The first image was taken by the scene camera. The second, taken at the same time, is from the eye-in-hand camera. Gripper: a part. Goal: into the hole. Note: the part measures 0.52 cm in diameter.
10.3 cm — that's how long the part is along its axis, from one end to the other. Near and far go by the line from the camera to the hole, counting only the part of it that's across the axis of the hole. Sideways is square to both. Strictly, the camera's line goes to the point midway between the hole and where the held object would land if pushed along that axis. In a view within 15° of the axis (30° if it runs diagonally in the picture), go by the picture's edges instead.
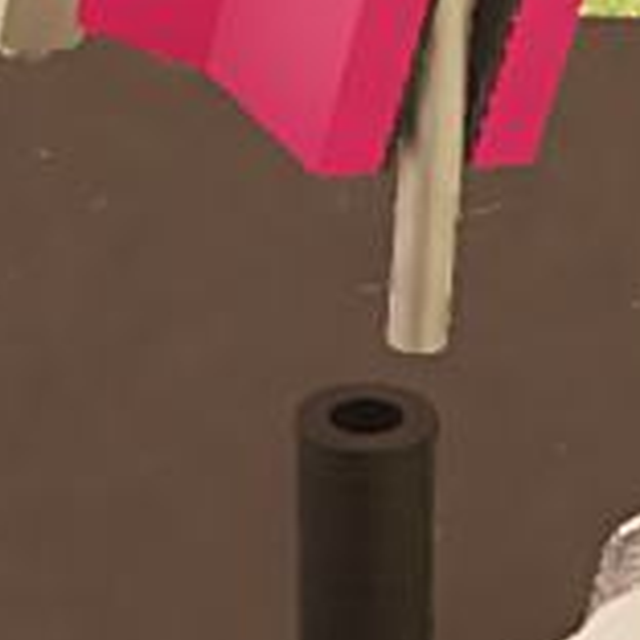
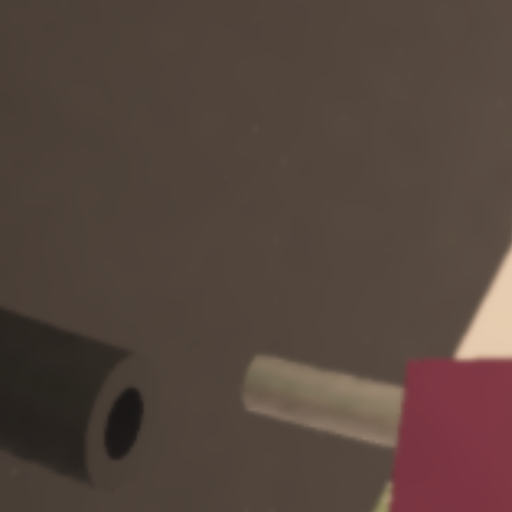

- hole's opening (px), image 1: (366, 416)
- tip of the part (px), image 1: (417, 340)
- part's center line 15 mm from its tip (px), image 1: (428, 180)
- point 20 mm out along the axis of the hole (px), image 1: (367, 216)
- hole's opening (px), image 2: (124, 423)
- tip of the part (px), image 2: (256, 382)
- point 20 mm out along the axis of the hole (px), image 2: (327, 487)
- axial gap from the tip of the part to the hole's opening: 10.8 mm
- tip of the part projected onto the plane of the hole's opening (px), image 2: (152, 351)
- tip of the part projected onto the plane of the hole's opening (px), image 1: (415, 448)
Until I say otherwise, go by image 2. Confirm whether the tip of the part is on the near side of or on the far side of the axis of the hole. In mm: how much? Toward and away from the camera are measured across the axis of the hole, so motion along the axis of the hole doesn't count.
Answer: 1.7 mm to the far side
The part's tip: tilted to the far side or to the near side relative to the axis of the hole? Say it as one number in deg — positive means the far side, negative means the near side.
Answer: 4
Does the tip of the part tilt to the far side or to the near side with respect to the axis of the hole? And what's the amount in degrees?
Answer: 4° to the far side
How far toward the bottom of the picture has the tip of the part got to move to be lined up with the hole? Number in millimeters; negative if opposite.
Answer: 7.3
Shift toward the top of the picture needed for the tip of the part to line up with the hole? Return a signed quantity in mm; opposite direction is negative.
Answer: -7.3
